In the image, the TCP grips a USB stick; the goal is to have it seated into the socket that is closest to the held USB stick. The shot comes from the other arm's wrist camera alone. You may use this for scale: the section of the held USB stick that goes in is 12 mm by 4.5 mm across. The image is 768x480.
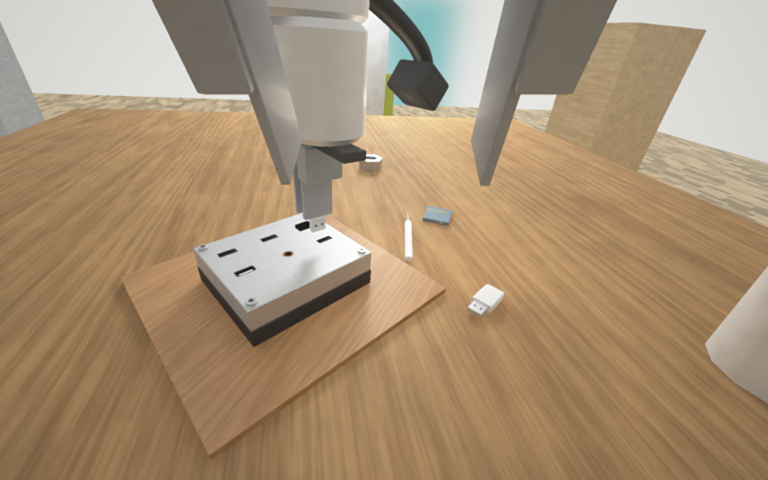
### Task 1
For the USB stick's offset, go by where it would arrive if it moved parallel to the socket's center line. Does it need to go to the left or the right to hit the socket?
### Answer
right
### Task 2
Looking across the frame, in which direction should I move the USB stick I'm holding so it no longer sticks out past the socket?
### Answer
To the right.
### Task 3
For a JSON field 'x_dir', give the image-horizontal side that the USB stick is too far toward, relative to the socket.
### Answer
left
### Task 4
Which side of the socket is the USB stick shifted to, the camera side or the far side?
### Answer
The camera side, 4.1 mm.
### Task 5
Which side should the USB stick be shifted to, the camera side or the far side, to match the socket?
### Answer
The far side, 4.1 mm.
